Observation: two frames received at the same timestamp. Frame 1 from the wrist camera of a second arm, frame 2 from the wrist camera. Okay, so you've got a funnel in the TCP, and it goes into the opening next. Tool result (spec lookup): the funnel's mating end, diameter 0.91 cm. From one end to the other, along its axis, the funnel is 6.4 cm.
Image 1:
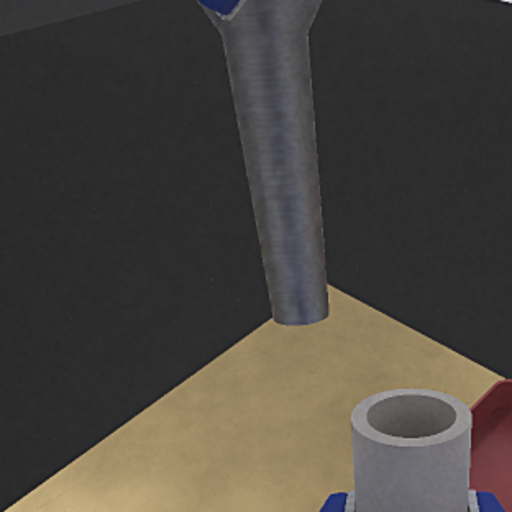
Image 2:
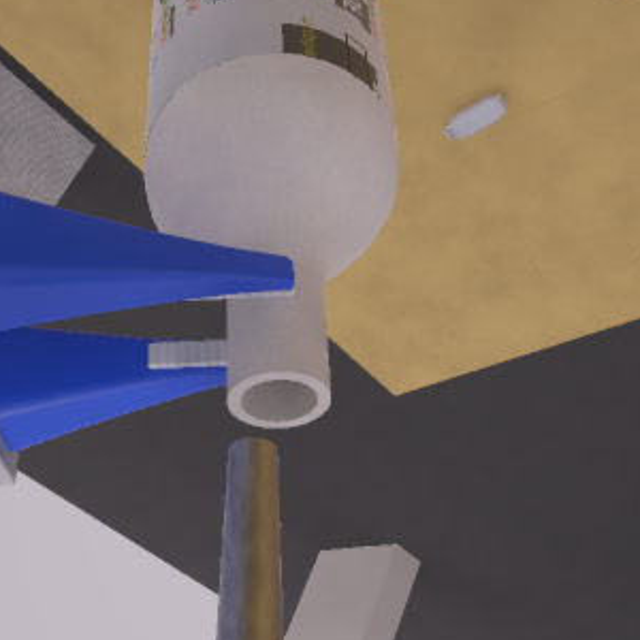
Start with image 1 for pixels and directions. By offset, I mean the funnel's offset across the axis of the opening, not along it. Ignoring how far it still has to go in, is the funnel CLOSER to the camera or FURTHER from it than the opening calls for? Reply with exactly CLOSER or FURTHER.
CLOSER
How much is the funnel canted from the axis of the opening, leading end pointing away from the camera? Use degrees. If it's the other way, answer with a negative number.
2
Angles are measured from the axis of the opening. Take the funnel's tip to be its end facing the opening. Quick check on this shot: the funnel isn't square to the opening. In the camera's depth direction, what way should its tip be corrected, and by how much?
Toward the camera, 2°
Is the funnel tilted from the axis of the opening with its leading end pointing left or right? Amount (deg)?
Right, 2°
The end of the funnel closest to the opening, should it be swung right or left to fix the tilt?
It should be swung left.
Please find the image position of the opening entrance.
(411, 414)
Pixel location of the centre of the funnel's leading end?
(301, 315)
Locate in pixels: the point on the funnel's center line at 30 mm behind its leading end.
(268, 60)
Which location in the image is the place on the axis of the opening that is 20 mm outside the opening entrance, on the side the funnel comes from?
(410, 287)
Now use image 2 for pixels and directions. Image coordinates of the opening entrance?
(279, 401)
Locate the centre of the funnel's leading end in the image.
(253, 450)
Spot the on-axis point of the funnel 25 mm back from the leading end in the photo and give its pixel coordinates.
(250, 611)
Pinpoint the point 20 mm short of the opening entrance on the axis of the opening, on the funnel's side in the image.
(282, 505)
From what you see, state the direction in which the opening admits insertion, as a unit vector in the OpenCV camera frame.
[-0.01, -0.91, 0.41]
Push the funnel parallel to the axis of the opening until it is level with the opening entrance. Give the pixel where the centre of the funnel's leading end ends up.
(251, 352)
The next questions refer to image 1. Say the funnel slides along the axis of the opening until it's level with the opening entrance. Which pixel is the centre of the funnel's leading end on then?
(311, 431)
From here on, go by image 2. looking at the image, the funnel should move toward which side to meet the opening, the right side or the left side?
the right side
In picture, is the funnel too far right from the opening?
No
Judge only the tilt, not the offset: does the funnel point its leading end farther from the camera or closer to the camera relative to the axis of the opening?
Farther
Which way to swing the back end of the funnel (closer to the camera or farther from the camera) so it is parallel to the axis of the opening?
Farther
